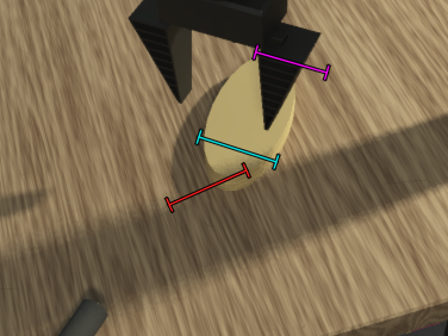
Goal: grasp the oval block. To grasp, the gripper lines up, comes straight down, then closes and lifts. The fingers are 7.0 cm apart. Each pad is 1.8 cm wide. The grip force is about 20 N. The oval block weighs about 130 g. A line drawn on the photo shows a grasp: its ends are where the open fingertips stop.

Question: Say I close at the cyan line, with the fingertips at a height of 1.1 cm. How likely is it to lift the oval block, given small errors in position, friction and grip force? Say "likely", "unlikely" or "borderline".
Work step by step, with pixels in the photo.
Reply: Open fingertips: (198, 137) and (276, 161)
Way in: clear.
The fingers overlap it by 0.7 cm from their tips.
Width at the pads: 6.1 cm
Once gripped, the pads press on it about 10° from head-on.
Weight: about 130 g
Center of mass: (250, 118), 3.8 cm horizontally from the middle of where it's gripped
The pads can hold that.
Answer: likely
